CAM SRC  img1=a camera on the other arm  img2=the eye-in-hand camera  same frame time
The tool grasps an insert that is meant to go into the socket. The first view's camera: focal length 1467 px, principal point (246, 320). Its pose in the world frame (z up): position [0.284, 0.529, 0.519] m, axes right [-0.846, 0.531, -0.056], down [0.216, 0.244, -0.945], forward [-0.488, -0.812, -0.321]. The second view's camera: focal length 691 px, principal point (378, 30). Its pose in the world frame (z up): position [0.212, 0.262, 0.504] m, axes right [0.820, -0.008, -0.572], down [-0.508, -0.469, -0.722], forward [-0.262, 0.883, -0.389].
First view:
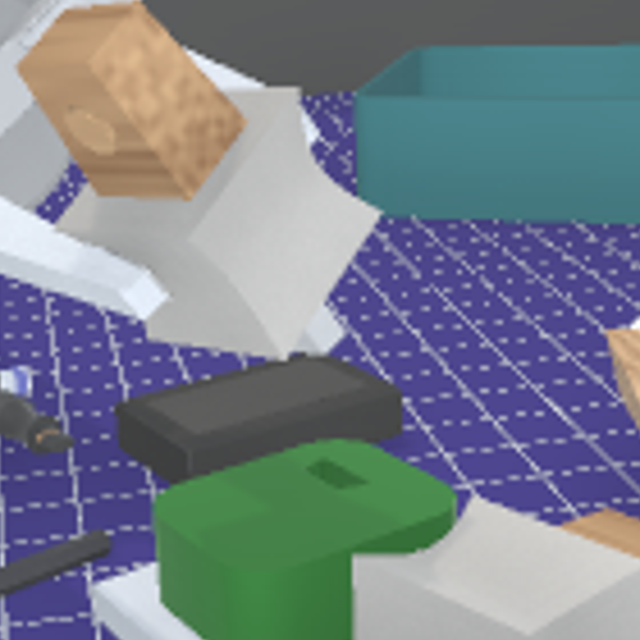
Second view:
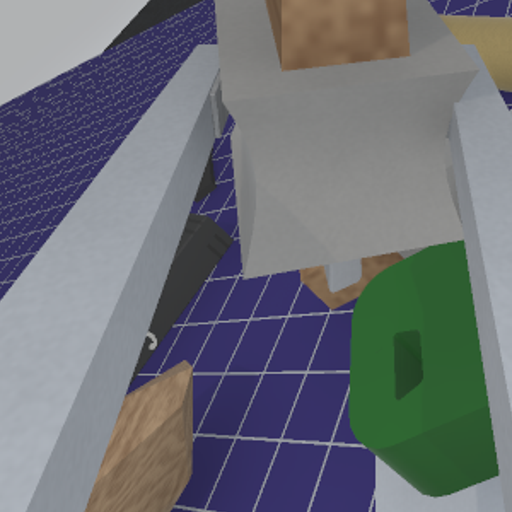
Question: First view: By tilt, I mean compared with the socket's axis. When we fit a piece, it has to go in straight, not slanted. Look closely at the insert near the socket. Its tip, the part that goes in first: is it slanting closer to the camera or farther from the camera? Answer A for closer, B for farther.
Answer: B
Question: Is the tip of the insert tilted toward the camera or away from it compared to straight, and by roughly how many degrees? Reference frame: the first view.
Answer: Away from the camera, 23°
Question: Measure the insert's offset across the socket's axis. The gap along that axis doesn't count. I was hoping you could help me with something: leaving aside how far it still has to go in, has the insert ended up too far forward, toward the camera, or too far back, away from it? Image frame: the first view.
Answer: forward
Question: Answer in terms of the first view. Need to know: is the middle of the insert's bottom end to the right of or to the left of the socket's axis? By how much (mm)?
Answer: left, 2.7 mm
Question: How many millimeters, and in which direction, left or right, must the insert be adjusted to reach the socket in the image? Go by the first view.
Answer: 2.7 mm, right
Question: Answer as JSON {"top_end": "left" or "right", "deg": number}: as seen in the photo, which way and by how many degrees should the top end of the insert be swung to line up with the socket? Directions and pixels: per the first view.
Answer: {"top_end": "right", "deg": 27}
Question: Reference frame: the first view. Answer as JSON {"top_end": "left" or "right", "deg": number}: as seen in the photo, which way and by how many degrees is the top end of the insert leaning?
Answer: {"top_end": "left", "deg": 27}
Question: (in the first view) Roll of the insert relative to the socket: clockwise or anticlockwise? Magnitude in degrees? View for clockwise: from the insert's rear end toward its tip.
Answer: anticlockwise, 14 deg
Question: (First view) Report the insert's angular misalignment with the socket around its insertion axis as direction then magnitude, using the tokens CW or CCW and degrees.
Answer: CCW 14
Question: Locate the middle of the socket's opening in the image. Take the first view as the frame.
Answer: (333, 474)
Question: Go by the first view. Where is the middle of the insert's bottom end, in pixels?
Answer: (311, 340)
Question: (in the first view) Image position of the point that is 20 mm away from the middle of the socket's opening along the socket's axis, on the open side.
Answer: (329, 364)
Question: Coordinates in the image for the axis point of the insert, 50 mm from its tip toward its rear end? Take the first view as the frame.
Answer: (140, 118)
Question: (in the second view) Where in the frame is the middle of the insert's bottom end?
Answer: (339, 261)
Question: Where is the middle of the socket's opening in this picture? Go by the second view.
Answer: (407, 360)
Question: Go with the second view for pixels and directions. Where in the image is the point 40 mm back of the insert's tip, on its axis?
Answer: (331, 37)
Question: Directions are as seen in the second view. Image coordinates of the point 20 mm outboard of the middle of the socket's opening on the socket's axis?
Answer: (339, 294)
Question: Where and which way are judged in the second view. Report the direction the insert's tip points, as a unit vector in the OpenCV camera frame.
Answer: [0.00, 0.90, 0.44]
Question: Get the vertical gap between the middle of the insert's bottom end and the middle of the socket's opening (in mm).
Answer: 25.3 mm
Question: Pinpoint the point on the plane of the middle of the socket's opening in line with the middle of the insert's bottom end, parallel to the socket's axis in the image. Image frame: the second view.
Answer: (426, 347)
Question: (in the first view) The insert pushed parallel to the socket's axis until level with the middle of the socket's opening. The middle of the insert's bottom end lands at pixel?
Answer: (317, 482)
